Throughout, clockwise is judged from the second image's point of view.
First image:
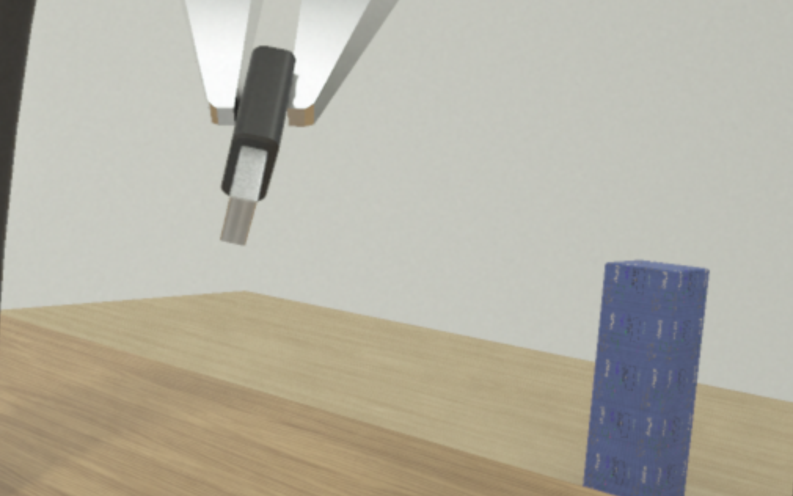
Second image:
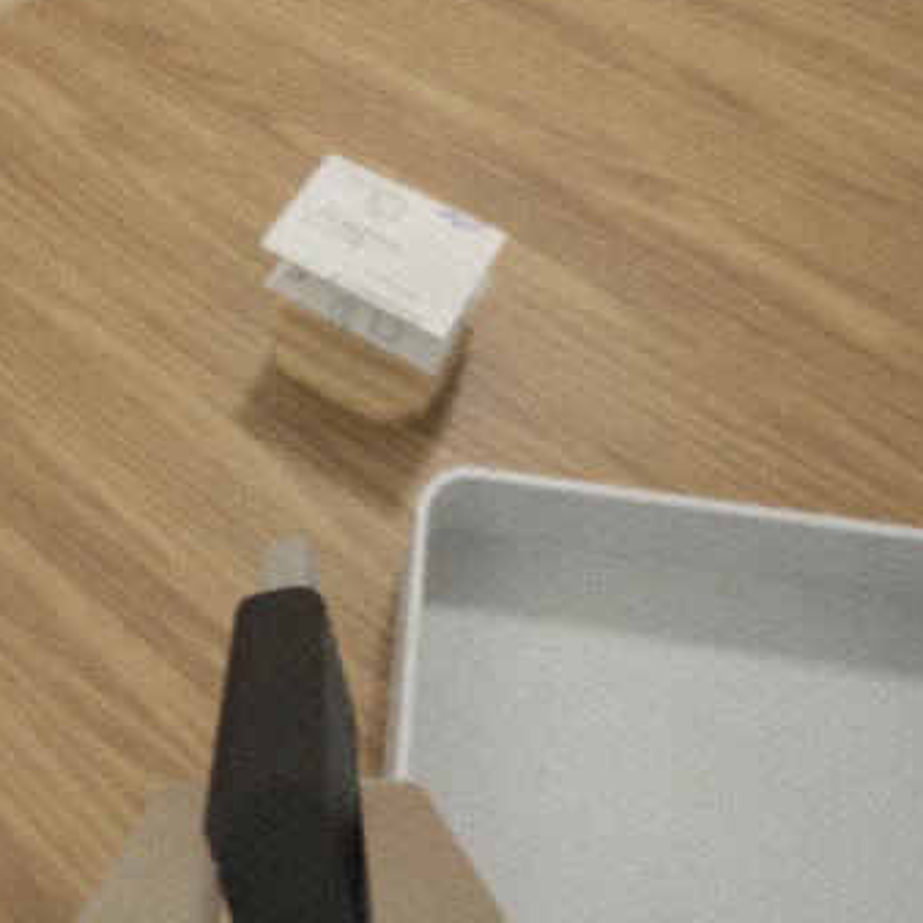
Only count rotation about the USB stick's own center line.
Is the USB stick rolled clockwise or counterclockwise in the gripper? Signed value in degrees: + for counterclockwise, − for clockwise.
+14
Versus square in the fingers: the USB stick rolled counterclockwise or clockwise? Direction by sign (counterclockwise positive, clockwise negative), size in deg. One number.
+14
